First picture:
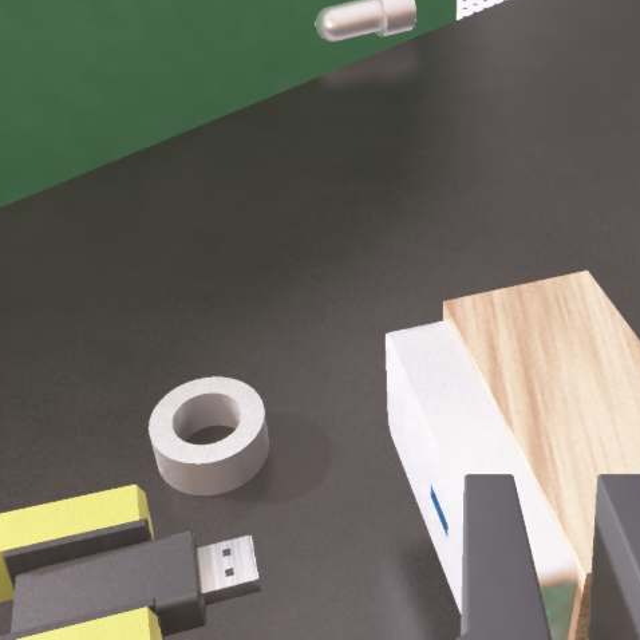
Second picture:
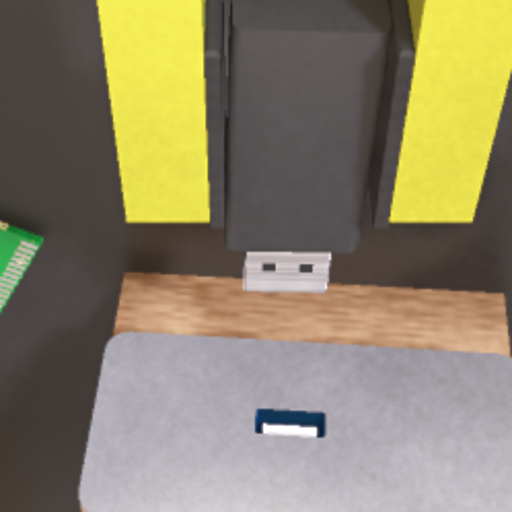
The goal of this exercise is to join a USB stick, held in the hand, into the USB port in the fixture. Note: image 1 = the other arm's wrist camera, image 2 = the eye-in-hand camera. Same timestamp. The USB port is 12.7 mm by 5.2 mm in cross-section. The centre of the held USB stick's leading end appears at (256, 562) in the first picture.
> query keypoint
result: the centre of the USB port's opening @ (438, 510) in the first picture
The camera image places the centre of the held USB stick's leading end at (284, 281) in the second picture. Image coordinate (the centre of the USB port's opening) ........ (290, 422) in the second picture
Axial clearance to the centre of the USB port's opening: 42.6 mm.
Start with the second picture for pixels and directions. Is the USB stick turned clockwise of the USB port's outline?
No.

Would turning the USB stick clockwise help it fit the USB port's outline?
Yes.

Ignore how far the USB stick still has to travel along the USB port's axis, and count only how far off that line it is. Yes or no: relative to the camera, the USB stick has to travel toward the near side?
No

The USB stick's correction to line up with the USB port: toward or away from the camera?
Away

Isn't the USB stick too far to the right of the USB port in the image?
No

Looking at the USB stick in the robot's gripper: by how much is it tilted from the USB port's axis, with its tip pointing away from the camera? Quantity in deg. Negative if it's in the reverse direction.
-1

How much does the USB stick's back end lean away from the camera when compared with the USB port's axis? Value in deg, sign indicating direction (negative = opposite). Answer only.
1
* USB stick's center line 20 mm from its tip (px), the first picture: (162, 586)
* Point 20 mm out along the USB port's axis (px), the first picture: (354, 532)
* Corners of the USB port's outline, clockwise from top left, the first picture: (430, 481), (448, 525), (447, 539), (430, 495)
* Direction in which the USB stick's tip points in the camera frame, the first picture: [0.96, -0.19, 0.19]
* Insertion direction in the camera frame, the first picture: [0.96, -0.19, 0.22]
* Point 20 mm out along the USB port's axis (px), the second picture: (294, 358)
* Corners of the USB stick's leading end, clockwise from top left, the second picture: (244, 268), (324, 270), (326, 293), (244, 292)
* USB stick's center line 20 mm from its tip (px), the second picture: (293, 185)
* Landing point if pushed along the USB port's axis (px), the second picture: (277, 431)
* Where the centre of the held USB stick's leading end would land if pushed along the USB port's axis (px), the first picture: (442, 512)

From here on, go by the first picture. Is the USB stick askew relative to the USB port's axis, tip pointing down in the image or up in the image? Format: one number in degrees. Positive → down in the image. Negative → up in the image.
1
